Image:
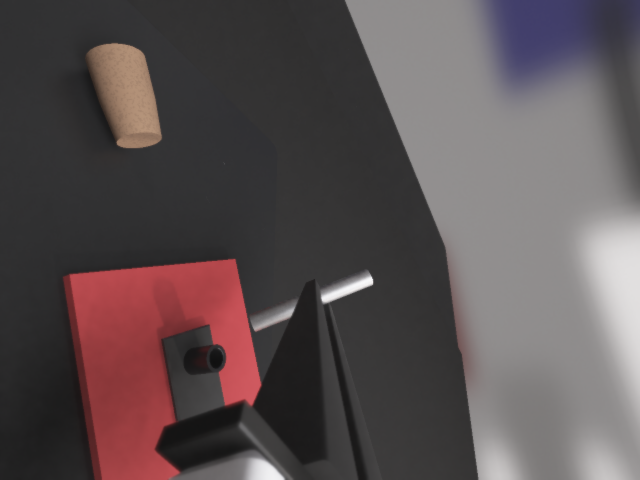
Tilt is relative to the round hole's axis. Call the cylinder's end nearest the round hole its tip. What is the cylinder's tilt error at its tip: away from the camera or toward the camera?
The tip is off by 32° toward the camera.
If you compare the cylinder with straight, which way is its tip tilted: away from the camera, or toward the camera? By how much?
Toward the camera, 32 degrees
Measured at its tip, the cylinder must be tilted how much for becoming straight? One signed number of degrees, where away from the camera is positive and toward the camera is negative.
+32°
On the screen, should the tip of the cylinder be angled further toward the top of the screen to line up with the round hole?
Yes
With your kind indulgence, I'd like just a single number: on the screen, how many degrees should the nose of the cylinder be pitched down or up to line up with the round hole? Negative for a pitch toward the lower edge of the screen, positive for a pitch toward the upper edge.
+13°
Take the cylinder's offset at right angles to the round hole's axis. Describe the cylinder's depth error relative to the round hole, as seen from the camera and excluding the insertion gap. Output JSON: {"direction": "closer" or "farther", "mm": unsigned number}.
{"direction": "farther", "mm": 9.1}
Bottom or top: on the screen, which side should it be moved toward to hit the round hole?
bottom
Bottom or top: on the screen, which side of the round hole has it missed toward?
top
